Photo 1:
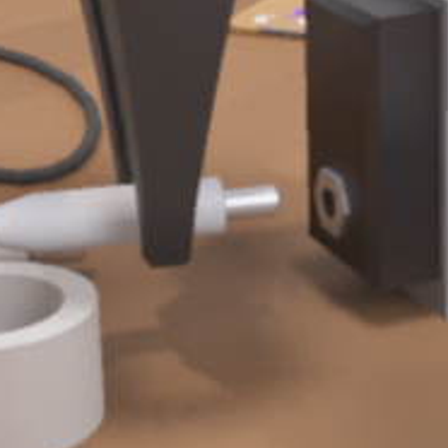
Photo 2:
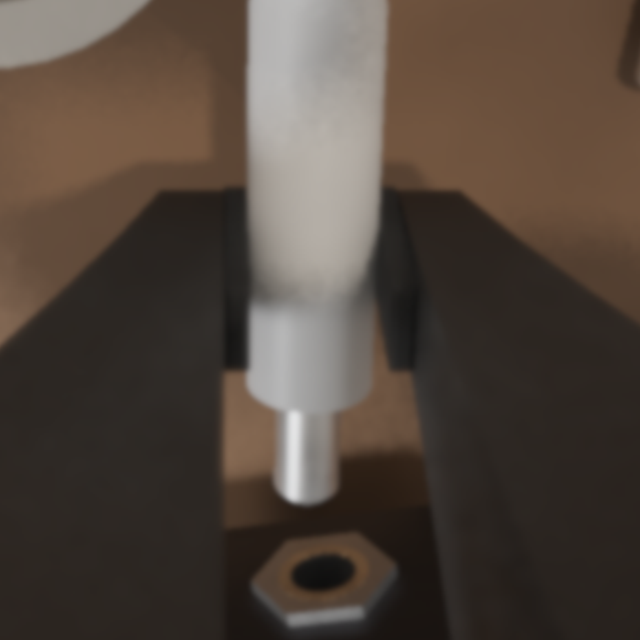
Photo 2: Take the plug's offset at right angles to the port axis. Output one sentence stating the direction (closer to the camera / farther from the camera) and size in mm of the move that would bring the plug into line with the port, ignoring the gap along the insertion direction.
Move it 2.4 mm farther from the camera.

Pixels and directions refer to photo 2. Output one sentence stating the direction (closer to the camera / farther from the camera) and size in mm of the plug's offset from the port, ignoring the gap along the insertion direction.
The plug is 2.4 mm closer to the camera.

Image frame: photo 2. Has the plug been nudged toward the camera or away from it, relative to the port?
Toward it

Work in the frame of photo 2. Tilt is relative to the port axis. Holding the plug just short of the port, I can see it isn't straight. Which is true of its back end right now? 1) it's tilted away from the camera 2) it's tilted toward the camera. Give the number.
2

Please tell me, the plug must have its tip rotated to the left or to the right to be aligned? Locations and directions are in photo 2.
To the right.

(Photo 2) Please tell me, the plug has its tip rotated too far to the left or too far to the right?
Too far to the left.
